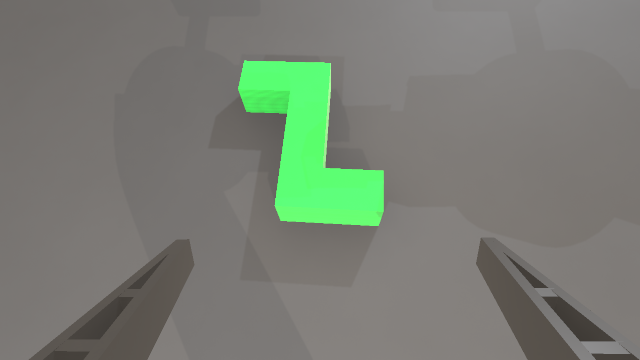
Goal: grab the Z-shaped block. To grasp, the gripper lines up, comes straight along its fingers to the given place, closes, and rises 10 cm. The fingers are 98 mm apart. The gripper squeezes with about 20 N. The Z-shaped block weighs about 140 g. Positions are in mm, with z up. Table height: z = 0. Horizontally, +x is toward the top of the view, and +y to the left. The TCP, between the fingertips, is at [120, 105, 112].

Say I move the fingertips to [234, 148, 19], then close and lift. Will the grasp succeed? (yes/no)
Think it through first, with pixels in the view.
Open fingertips: [205, 130] and [339, 128]
Their height above the table: 19 mm
Way in: clear.
The fingers overlap it by 21 mm from their tips.
Width at the pads: 27 mm
Once gripped, the pads press on it head-on.
Weight: about 140 g
Center of mass: [306, 138]
The pads can hold that.
Answer: yes

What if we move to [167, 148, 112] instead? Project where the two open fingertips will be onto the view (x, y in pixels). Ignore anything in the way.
[106, 139] and [345, 135]

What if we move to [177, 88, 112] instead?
[253, 115] and [492, 110]

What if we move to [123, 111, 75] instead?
[210, 265] and [431, 265]

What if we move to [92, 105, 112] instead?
[178, 337] and [495, 338]

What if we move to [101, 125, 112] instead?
[122, 308] and [426, 308]

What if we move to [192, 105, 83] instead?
[234, 125] and [428, 122]
